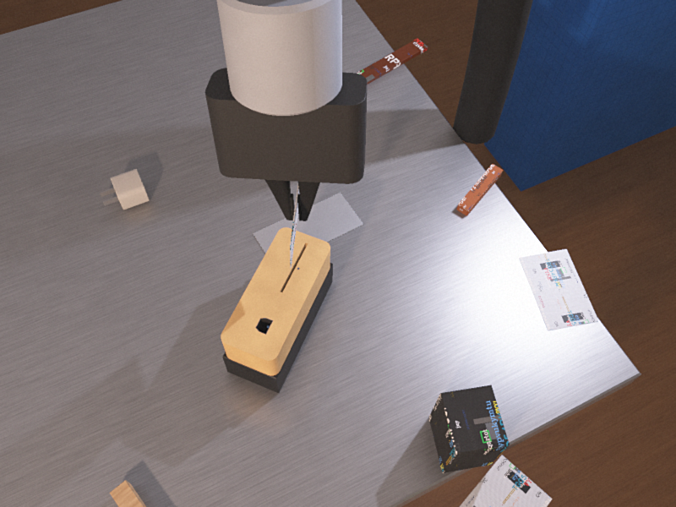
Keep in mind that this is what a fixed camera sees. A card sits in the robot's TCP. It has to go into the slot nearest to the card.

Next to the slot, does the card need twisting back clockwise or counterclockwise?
clockwise

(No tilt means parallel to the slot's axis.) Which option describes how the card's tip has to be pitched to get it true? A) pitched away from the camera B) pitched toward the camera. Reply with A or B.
B

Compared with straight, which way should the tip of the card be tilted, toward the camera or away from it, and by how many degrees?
Toward the camera, 19°

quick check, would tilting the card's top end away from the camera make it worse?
no

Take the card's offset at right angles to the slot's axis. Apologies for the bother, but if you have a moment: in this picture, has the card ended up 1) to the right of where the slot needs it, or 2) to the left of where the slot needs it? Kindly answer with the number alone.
1

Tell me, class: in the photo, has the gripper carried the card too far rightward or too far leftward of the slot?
It has carried it too far rightward.

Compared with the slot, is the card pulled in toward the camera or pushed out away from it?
Pushed out
